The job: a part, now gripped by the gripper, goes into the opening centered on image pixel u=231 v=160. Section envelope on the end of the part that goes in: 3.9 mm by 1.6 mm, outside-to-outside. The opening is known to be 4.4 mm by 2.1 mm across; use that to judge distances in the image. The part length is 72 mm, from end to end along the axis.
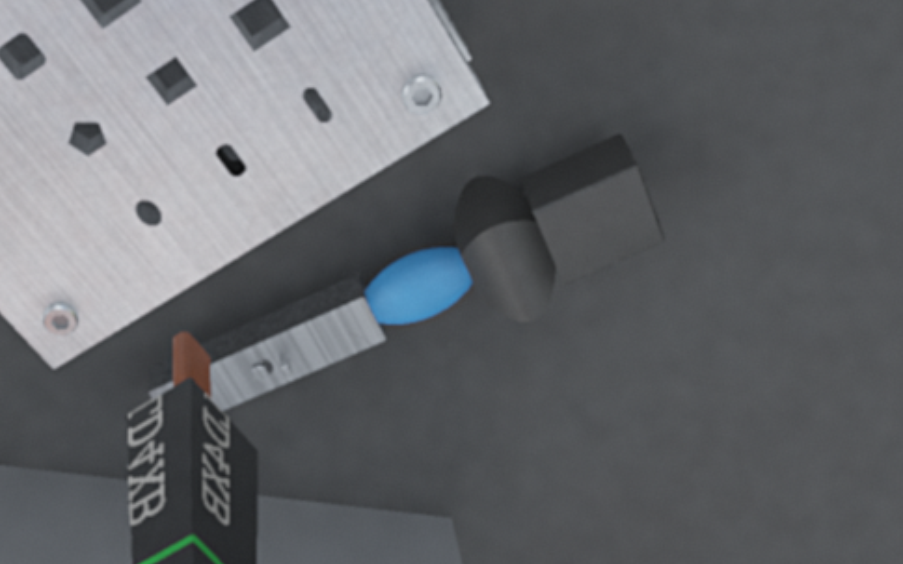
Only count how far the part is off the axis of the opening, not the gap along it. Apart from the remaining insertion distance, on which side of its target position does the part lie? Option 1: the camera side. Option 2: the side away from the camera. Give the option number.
1

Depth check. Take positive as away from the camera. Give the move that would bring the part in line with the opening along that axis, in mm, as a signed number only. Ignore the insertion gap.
+7

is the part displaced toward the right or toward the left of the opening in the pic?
toward the left
